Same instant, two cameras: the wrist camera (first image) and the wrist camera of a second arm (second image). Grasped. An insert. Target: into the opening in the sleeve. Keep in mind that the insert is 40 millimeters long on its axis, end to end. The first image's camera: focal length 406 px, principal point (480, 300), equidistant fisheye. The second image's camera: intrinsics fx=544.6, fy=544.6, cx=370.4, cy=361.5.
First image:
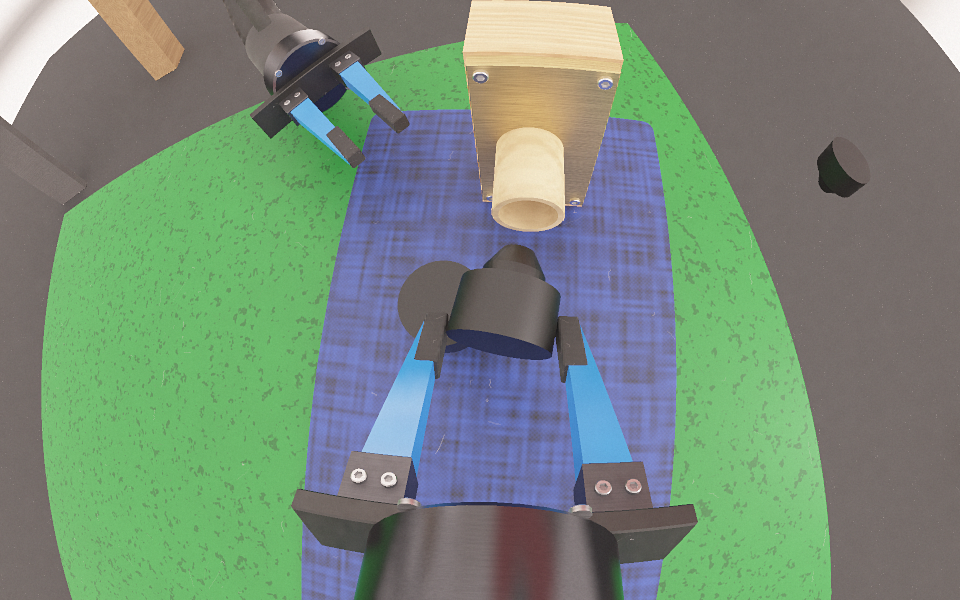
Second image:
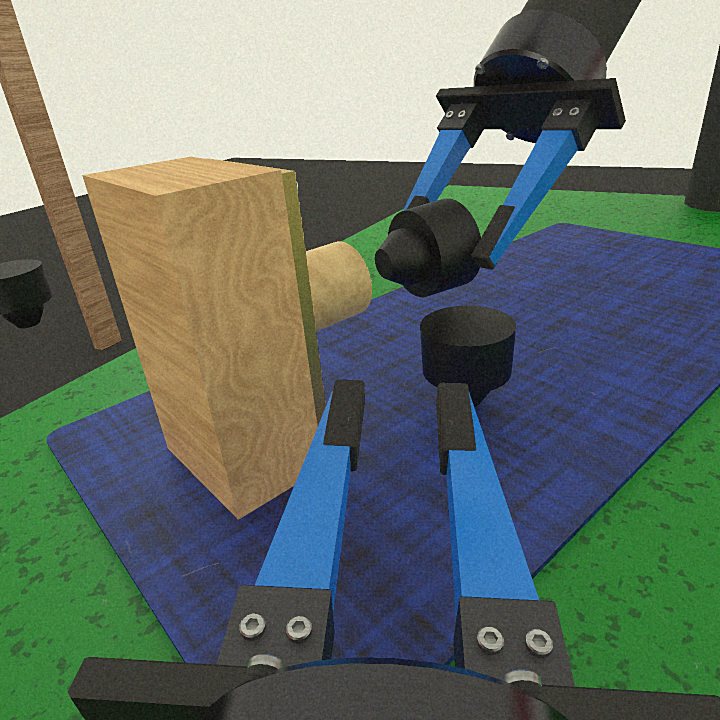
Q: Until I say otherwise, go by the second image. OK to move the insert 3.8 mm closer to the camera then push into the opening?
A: Not yet. That move goes the wrong way. Tilt the insert's rear end 3 degrees up in the image and 8 degrees farther from the camera, pivoting on its tip. Move the insert 3.8 mm farther from the camera. Then push it straight in.
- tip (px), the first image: (518, 252)
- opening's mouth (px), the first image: (528, 215)
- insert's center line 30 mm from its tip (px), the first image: (503, 321)
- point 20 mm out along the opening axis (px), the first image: (526, 258)
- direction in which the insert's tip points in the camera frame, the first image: [0.22, -0.93, 0.28]
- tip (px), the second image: (383, 264)
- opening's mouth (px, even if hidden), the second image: (347, 277)
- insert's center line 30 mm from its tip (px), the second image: (435, 247)
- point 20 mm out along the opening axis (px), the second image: (381, 265)
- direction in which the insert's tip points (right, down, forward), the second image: [-0.83, 0.34, -0.45]
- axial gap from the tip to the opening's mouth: 18.1 mm
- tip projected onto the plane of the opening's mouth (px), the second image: (352, 275)
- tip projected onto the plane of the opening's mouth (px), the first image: (520, 213)
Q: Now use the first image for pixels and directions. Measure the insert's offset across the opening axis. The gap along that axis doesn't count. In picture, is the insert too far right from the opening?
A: No
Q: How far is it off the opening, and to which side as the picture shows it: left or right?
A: 3.4 mm to the left
